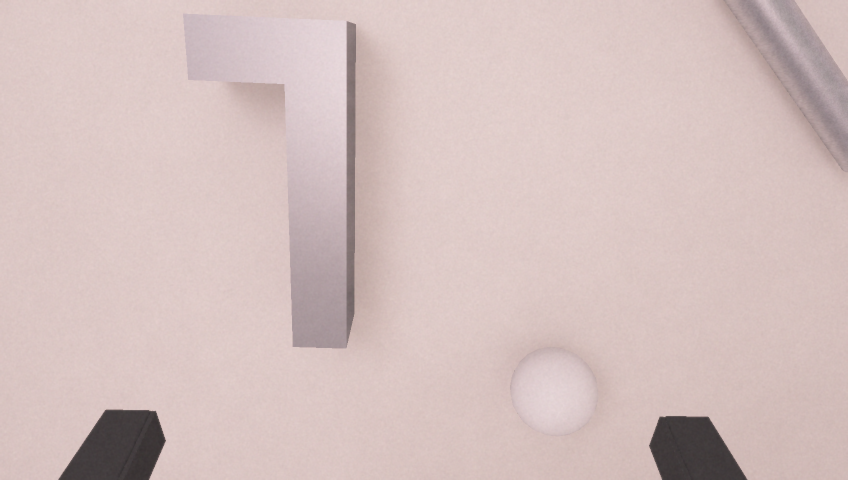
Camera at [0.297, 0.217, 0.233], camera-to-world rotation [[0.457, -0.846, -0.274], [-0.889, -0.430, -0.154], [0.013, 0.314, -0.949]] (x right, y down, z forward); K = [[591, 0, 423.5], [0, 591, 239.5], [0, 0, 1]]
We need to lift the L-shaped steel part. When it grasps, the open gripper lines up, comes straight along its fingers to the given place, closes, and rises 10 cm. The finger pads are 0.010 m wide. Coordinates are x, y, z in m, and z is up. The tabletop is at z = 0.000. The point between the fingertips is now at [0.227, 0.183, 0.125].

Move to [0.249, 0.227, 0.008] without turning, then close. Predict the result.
It's held firmly, and lifts cleanly.

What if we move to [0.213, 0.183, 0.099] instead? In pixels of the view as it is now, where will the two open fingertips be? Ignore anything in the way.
[184, 403] and [588, 408]

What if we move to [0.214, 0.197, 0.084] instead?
[158, 350] and [534, 356]
